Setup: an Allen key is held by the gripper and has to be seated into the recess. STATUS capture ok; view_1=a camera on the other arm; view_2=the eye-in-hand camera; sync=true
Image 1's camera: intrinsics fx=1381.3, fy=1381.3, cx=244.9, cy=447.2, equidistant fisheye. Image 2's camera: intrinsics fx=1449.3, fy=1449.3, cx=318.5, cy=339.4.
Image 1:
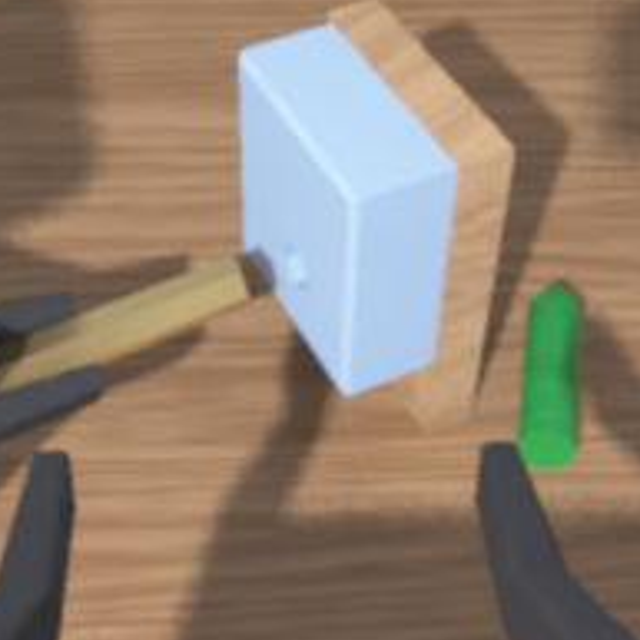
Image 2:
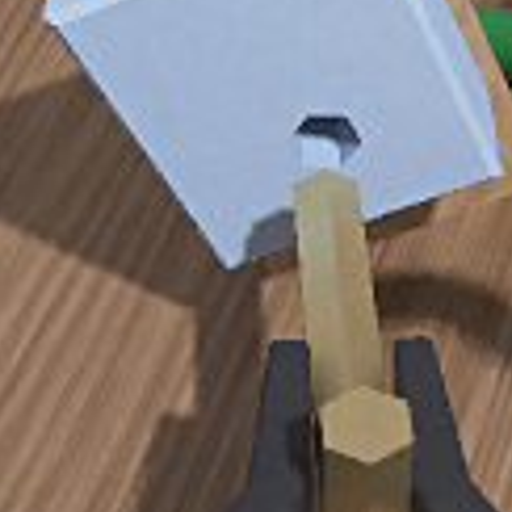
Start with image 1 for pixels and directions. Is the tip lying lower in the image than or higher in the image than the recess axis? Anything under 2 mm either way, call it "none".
none

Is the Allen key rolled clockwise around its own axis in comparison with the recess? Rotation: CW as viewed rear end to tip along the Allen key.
Yes

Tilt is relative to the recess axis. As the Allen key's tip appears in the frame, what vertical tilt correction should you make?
Tip tilted down

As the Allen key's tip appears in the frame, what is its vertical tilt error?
Tip tilted up
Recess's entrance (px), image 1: (295, 264)
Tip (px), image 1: (238, 281)
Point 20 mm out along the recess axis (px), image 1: (184, 304)
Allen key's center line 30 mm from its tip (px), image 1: (69, 348)
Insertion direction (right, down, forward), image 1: [0.90, -0.36, 0.24]
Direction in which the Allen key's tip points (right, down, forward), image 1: [0.89, -0.38, 0.26]
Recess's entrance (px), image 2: (324, 141)
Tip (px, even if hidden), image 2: (325, 193)
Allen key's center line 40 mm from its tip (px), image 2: (355, 465)
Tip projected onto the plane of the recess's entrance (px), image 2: (321, 136)
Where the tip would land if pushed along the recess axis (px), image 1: (295, 260)
